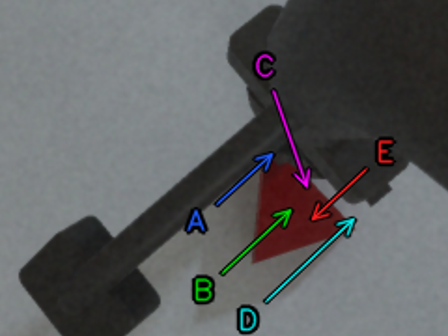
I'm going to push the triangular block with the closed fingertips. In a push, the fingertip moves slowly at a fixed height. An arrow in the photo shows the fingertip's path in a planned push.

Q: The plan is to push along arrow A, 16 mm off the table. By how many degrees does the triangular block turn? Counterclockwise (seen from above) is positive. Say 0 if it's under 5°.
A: -24
